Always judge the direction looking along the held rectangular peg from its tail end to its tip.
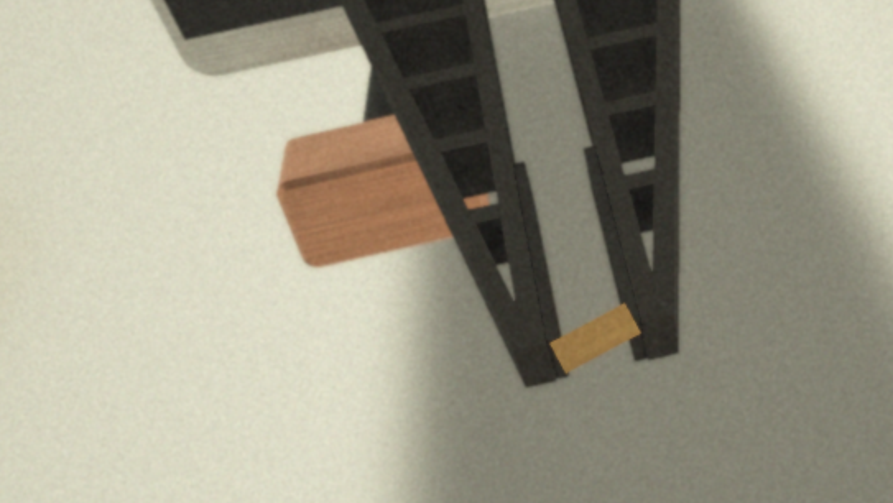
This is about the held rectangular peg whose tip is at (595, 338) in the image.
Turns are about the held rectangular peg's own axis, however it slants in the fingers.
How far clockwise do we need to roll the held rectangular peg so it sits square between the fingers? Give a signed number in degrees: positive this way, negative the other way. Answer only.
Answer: -16
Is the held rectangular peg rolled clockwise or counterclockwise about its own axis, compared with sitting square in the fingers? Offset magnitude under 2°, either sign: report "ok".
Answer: clockwise
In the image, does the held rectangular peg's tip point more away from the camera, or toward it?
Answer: toward
